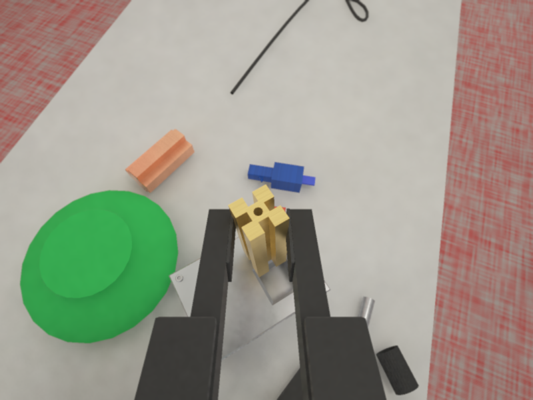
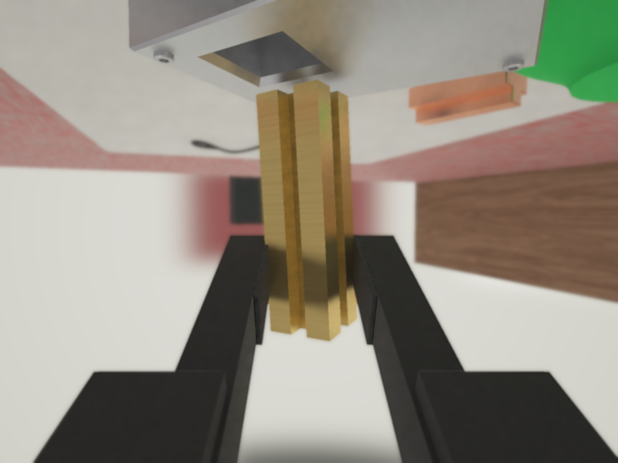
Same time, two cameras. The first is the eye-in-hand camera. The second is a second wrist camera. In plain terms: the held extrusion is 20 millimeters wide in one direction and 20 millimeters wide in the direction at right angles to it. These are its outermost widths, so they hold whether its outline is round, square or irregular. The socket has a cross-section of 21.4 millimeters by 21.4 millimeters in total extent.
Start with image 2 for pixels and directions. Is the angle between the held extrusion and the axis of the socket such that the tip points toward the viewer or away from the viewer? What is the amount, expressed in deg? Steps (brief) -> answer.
Tip at (303, 95)
50 mm back along its center line: (311, 261)
If it were straight, that would be at (303, 262)
The difference has a component of 0.7 px away from the viewer
At about 0.5 px/mm, that's 0.7 / 0.5 = 1.4 mm
Its back end leans asin(1.4 / 50) = 2° that way, so its tip points toward the viewer
Answer: 2 degrees toward
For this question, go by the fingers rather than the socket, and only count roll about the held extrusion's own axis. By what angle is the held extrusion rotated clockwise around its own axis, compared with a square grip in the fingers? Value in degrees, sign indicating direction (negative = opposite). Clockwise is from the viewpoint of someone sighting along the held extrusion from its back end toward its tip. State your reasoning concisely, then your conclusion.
Across its tip, its midline runs from (275, 101) to (333, 88)
Square in the fingers, that would run from (269, 97) to (337, 93)
So it's rolled about 31° anticlockwise
Answer: -31
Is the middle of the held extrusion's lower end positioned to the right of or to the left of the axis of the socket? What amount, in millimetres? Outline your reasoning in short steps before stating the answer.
Tip at (303, 95), socket at (268, 64)
Gap along the axis ≈ 3.9 mm
Pushed straight in, it lands at (303, 82)
Its miss has a component of 34.5 px to the right
Scale that way ≈ 3.59 px/mm
Offset = 34.5 / 3.59 = 9.6 mm
Answer: 9.6 mm right
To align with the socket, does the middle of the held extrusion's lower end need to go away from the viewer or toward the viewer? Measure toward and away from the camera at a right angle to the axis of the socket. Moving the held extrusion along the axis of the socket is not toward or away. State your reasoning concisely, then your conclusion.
Tip at (303, 95), socket at (268, 64)
Gap along the axis ≈ 3.9 mm
Pushed straight in, it lands at (303, 82)
Its miss has a component of 17.0 px away from the viewer
Scale that way ≈ 1.38 px/mm
Offset = 17.0 / 1.38 = 12.3 mm
Answer: toward
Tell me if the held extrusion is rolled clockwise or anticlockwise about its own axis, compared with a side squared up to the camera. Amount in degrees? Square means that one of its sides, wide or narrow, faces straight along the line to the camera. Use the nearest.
30 degrees anticlockwise
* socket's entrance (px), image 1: (278, 277)
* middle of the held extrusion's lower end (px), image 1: (264, 255)
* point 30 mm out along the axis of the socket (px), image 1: (281, 266)
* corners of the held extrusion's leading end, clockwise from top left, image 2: (255, 94), (317, 79), (348, 96), (292, 107)
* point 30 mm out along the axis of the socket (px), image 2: (269, 179)
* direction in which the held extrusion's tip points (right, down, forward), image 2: [-0.05, -1.00, -0.07]
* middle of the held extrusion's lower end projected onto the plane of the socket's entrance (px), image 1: (264, 257)
